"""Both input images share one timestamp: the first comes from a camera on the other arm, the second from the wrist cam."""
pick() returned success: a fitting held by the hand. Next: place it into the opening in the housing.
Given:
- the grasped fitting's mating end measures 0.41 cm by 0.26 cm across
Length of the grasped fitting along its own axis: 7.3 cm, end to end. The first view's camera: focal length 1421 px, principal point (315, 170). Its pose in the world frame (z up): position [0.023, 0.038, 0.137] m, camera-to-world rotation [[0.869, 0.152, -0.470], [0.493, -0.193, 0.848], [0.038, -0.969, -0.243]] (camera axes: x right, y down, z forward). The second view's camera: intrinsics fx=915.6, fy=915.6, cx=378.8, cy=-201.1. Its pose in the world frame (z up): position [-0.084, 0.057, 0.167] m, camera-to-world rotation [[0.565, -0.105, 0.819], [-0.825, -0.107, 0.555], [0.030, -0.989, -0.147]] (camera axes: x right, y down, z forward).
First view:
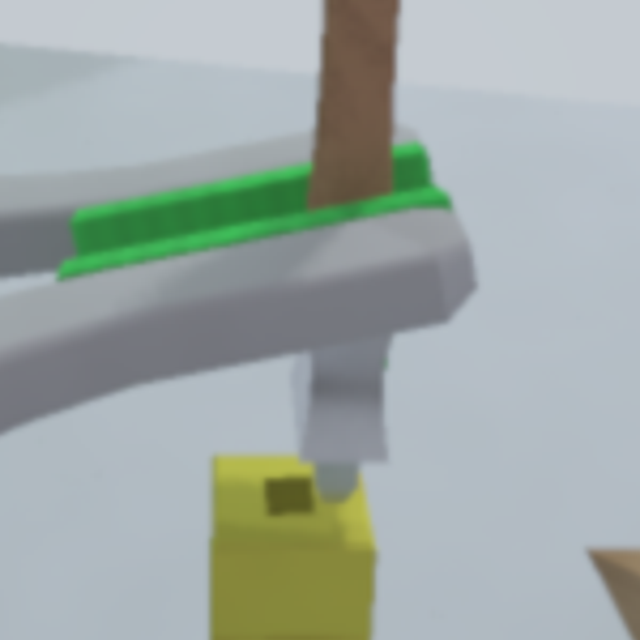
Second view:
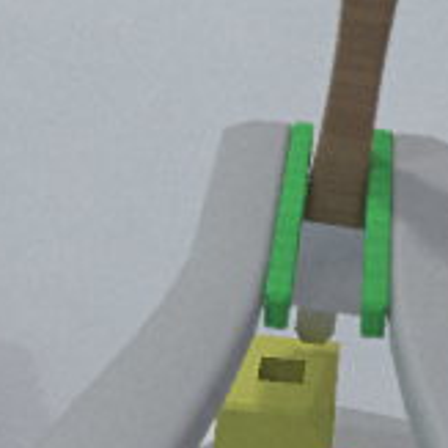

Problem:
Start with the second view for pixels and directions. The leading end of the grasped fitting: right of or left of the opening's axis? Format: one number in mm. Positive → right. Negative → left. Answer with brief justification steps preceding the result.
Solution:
Tip at (312, 339), opening at (281, 370)
Gap along the axis ≈ 1.8 mm
Pushed straight in, it lands at (311, 354)
Its miss has a component of 27.5 px right
Scale that way ≈ 9.56 px/mm
Offset = 27.5 / 9.56 = 2.9 mm
Final answer: 2.9
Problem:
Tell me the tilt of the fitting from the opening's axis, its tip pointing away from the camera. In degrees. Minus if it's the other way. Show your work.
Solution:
Tip at (312, 339)
30 mm back along its center line: (356, 74)
If it were straight, that would be at (337, 73)
The difference has a component of 0.4 px farther from the camera
At about 4.5 px/mm, that's 0.4 / 4.5 = 0.1 mm
Its tail end leans asin(0.1 / 30) = 0° that way
Final answer: 0
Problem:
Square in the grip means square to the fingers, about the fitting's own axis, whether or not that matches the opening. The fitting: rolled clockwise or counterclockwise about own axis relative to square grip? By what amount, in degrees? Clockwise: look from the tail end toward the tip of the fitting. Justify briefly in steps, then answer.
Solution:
Across its tip, its midline runs from (301, 337) to (323, 340)
Square in the fingers, that would run from (301, 337) to (323, 340)
So it's rolled about 0°
Final answer: 0 degrees
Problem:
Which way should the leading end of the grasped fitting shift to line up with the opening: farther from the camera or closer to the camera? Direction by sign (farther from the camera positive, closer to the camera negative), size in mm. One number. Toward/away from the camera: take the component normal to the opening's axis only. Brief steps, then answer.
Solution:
The second view: tip at (312, 339), opening at (281, 370)
The first view: tip at (332, 492), opening at (289, 495)
Let g be the gap along the axis, d the offset away from the second view's camera, and s the offset to the right in the second view
s ≈ 2.9 mm
In the second view it looks 2.9 mm out along the axis: 0.75 g + 0.66 d - 0.01 s = 2.9
In the first view it looks 2.7 mm across the axis (right is positive): 0.99 d + 0.1 s = 2.7
Solving: g = 1.8 mm, d = 2.4 mm
Final answer: -2.4
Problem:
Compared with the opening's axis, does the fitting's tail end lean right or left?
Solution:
right
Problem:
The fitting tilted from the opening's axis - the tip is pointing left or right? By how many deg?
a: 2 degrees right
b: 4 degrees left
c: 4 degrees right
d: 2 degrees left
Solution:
b
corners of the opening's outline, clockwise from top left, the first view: (263, 476), (311, 476), (317, 514), (266, 515)
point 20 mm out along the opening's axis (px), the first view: (299, 204)
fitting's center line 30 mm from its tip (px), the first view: (359, 30)
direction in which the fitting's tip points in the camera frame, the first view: [-0.04, 0.93, 0.37]
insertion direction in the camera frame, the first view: [-0.03, 0.95, 0.31]
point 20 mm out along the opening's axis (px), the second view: (297, 192)
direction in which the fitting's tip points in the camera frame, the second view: [-0.16, 0.98, 0.15]
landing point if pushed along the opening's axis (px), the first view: (331, 518)
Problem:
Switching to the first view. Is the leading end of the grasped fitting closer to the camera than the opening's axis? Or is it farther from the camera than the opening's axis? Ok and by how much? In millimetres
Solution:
closer, 2.6 mm
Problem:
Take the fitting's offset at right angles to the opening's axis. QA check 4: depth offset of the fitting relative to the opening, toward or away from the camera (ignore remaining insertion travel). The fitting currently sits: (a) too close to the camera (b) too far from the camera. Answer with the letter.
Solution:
a
